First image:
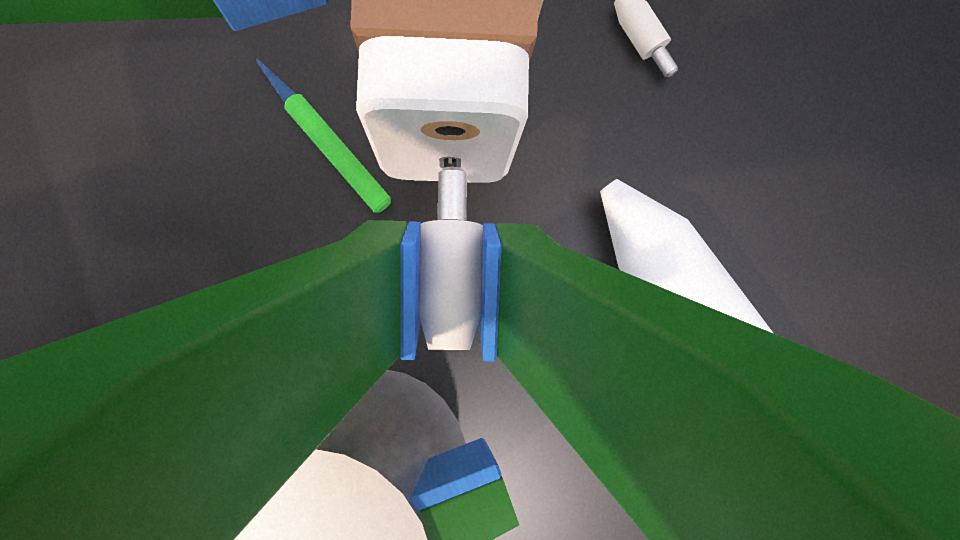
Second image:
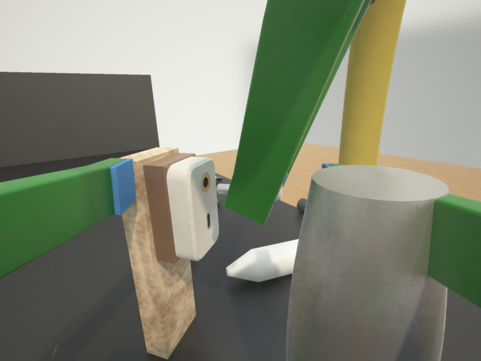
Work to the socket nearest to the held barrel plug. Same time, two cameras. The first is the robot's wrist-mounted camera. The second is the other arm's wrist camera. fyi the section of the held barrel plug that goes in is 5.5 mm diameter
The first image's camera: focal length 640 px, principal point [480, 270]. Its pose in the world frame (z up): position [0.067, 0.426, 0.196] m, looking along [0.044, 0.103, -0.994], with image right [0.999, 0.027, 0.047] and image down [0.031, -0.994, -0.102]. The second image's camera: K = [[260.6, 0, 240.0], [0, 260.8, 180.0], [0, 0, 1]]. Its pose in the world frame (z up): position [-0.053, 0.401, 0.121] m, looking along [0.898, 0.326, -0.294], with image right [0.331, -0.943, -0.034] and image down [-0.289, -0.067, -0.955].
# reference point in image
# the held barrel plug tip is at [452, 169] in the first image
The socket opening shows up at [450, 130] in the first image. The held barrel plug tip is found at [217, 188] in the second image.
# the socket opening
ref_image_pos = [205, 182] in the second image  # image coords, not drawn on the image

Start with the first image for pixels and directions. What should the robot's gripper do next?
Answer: Move the held barrel plug 1 mm left and 3 mm towards the camera. Then guide it straight in.

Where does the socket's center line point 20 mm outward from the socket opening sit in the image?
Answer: [446, 236]

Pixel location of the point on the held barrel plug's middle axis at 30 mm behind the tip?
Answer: [449, 326]

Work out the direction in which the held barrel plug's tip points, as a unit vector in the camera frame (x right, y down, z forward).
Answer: [0.02, -0.99, 0.12]

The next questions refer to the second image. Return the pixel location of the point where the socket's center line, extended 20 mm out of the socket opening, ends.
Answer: [240, 185]

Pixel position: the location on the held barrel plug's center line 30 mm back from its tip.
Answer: [273, 192]

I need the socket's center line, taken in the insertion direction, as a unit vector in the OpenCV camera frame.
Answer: [-0.94, -0.07, 0.33]

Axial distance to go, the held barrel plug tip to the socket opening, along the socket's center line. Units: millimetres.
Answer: 7 mm

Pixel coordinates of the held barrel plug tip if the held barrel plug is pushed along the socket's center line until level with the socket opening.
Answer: [206, 187]

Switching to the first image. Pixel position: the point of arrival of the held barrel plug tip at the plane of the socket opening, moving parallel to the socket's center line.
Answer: [453, 136]

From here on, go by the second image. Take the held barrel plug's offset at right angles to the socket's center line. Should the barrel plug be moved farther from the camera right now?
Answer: No

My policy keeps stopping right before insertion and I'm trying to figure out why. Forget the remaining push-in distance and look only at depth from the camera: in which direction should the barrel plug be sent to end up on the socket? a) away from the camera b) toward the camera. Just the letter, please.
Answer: b
